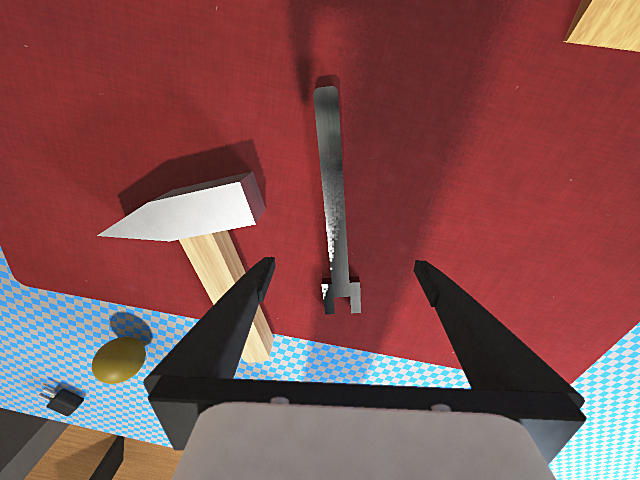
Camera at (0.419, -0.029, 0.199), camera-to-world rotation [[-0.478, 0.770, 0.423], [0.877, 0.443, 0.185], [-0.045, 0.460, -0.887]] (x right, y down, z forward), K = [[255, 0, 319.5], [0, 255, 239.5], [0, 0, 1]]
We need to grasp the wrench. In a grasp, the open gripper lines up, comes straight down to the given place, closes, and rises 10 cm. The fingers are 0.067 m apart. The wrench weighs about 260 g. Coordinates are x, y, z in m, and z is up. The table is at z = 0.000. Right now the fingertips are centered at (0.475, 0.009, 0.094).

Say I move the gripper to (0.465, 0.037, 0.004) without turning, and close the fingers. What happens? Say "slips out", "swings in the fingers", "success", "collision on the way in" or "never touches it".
collision on the way in
